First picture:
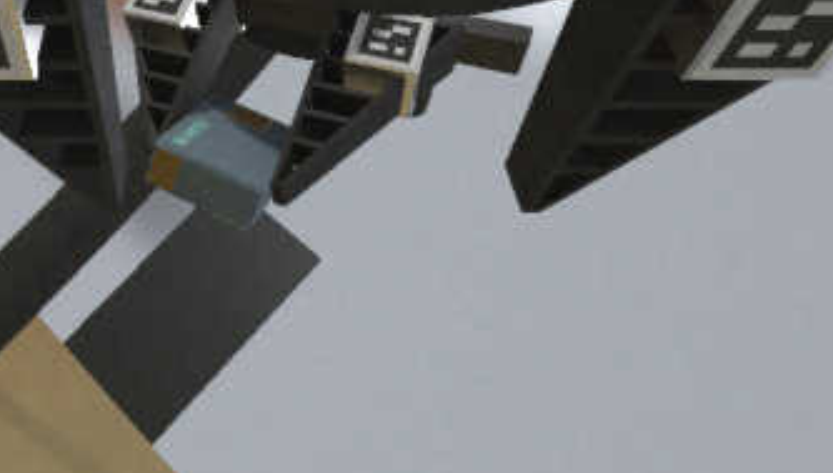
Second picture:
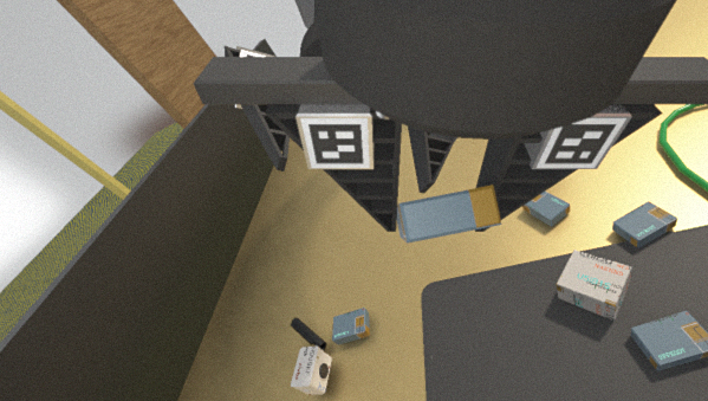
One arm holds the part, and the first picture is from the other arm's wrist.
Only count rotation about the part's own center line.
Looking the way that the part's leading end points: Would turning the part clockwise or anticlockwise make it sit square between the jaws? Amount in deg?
Clockwise, 11 degrees

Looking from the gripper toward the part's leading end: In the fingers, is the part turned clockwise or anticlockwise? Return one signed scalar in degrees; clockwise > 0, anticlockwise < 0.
-11

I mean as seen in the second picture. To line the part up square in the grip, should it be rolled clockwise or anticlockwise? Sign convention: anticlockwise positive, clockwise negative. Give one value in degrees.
-11
